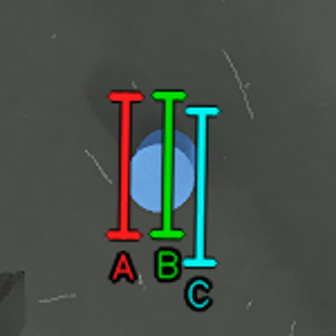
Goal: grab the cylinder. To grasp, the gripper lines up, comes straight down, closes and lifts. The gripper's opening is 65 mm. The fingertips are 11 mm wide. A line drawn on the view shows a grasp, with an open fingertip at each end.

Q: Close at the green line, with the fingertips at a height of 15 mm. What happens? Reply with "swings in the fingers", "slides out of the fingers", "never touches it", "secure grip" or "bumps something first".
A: secure grip
